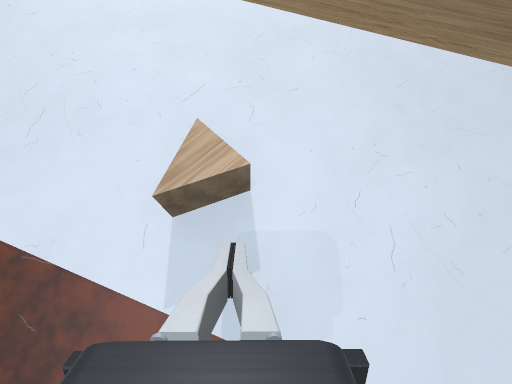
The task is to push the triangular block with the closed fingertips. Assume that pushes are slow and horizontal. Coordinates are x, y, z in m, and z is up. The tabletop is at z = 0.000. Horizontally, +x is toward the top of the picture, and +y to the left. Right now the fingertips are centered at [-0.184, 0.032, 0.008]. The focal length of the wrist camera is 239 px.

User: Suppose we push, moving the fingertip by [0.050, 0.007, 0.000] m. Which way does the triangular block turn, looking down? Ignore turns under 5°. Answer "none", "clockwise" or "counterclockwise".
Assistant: counterclockwise

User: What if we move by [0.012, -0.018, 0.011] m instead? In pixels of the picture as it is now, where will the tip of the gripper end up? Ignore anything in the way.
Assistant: [265, 230]
